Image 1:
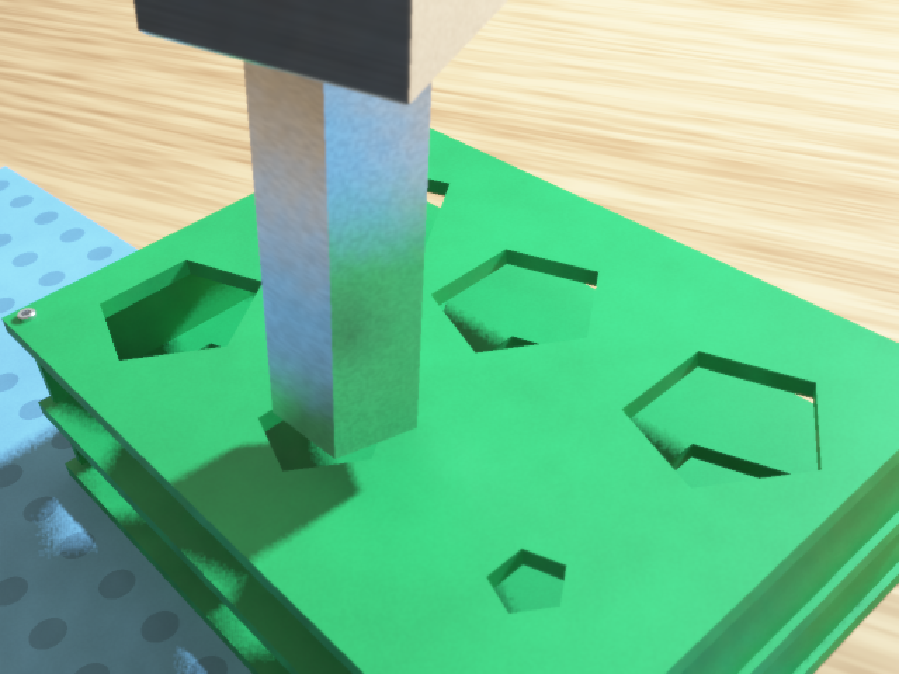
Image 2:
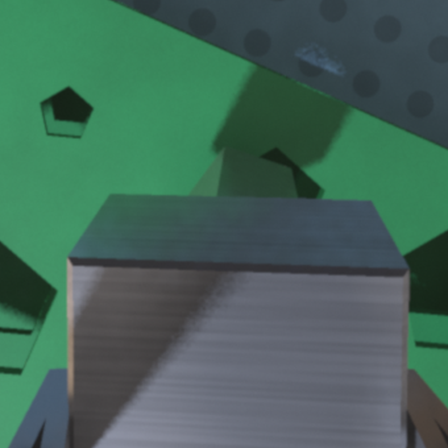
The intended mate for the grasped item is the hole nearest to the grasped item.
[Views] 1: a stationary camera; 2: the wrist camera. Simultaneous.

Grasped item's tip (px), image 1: (348, 403)
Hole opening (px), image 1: (326, 423)
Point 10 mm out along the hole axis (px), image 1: (319, 392)
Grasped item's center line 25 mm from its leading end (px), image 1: (347, 320)
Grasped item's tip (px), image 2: (242, 201)
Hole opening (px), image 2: (270, 202)
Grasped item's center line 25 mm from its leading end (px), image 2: (242, 223)
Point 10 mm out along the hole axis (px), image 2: (275, 210)
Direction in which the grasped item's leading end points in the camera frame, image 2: [0.12, -0.07, 0.99]
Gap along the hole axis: 13 mm
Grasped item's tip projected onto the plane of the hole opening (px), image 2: (237, 191)
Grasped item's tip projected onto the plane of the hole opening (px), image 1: (356, 443)

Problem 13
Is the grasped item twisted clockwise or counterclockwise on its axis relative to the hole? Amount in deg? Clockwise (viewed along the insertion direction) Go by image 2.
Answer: 24° counterclockwise

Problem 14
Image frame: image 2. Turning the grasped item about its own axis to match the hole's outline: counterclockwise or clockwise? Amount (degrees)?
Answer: 24° clockwise

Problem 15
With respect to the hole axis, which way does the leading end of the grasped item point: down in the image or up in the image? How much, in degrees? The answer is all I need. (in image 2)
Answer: 0°

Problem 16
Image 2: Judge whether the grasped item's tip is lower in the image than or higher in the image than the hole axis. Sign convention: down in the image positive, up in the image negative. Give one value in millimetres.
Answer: -4

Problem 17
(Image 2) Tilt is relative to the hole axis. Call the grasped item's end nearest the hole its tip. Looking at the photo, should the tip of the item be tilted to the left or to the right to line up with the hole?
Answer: To the left.

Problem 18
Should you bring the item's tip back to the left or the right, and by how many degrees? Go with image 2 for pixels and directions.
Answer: The left, 9°

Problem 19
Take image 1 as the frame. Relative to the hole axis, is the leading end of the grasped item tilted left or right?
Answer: Left

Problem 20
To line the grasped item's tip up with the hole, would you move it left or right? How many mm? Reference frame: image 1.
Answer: 6 mm left

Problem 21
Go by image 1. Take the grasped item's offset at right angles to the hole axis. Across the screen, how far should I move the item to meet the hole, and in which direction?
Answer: 6 mm to the left
